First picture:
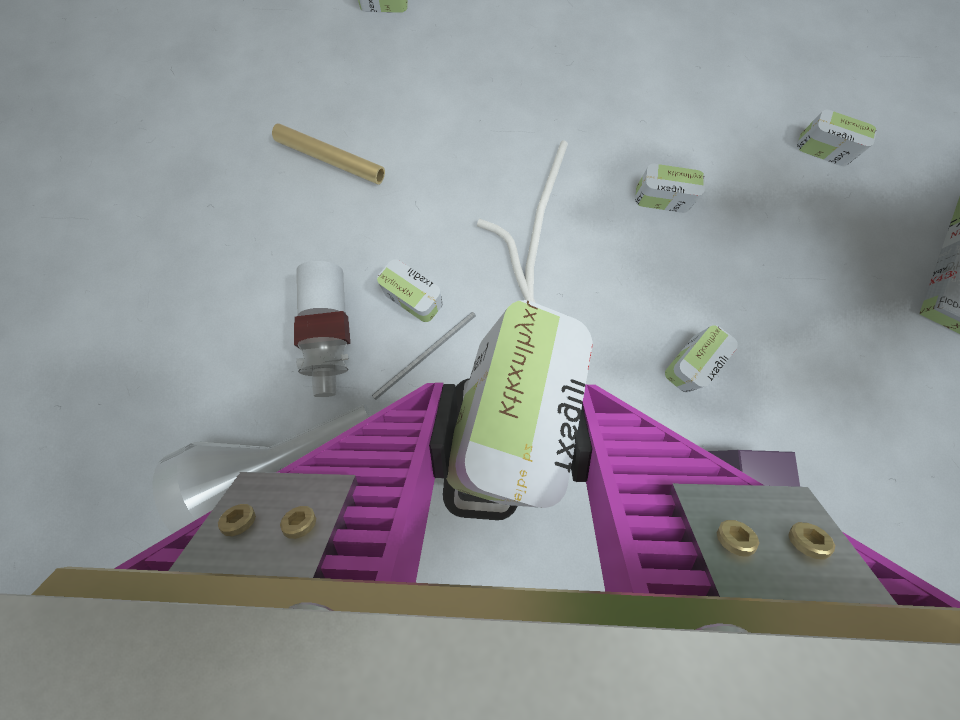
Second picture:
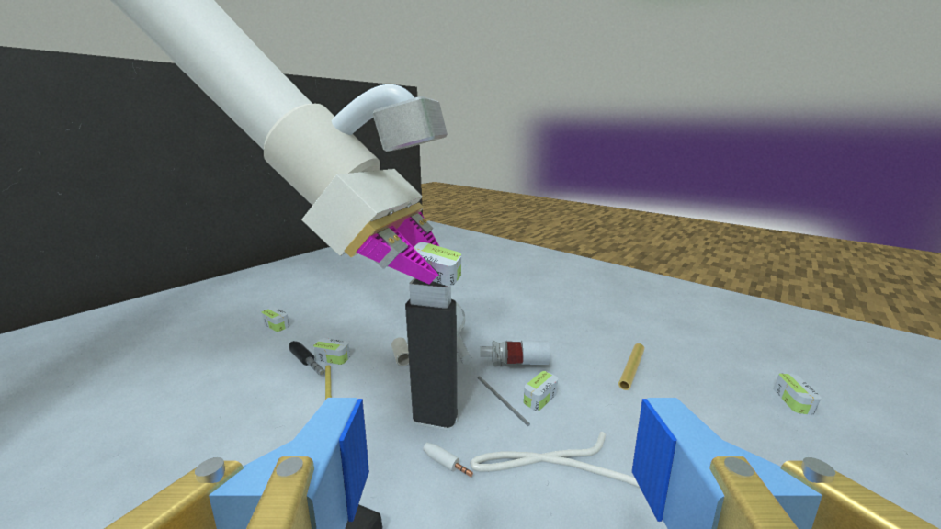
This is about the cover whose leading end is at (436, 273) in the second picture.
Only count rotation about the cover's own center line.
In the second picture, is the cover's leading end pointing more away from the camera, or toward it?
Away

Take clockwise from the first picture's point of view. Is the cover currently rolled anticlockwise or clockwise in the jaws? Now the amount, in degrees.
Clockwise, 13.9 degrees
